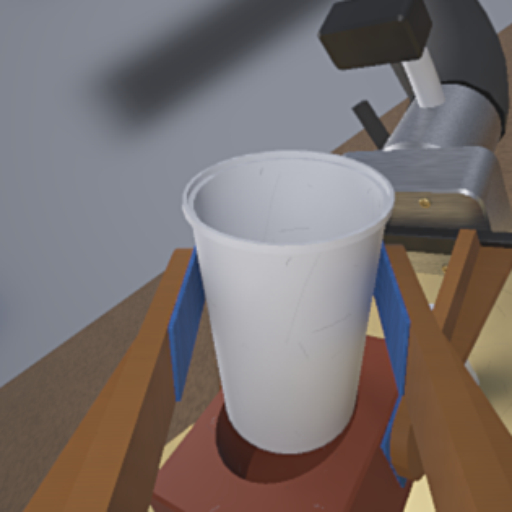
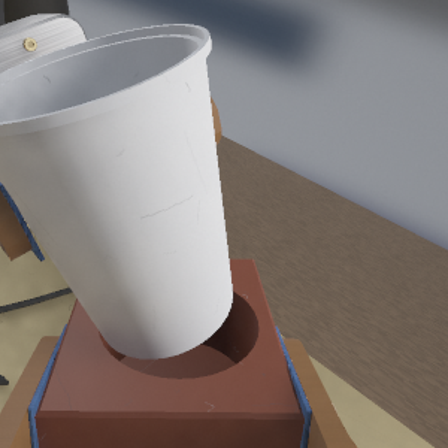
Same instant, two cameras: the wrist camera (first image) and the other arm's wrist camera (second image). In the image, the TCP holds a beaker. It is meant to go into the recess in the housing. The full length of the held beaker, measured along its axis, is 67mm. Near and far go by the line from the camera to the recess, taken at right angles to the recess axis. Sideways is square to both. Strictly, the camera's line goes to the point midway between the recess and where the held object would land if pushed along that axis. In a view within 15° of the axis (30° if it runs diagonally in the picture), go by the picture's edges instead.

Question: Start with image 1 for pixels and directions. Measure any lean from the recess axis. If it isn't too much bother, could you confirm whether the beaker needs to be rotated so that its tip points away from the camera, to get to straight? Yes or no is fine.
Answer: No
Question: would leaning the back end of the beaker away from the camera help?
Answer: yes
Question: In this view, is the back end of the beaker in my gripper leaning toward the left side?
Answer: No
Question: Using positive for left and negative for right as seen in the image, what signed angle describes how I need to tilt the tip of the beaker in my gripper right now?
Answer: -16°
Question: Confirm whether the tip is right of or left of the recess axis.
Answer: right
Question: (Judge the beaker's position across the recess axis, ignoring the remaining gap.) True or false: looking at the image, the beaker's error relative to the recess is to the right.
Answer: True
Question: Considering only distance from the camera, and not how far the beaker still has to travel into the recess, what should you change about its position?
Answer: Move it farther from the camera
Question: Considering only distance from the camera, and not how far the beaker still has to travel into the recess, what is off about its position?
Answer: It is too close to the camera
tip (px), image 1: x=290, y=391
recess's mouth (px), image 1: x=286, y=406
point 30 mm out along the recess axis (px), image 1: x=253, y=330
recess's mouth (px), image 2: x=178, y=319
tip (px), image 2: x=165, y=301
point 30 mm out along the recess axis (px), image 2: x=180, y=225
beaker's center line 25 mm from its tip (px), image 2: x=139, y=231
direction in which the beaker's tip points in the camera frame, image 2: [0.24, 0.81, 0.53]
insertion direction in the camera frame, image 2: [-0.02, 0.92, 0.40]
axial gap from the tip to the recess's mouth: 6.6 mm
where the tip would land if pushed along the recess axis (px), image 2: x=164, y=320
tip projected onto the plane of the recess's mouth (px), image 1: x=297, y=407
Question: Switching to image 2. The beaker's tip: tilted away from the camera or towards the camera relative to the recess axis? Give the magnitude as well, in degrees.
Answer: 10 degrees away
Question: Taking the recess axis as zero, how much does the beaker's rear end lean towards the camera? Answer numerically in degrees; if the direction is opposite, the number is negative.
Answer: 10
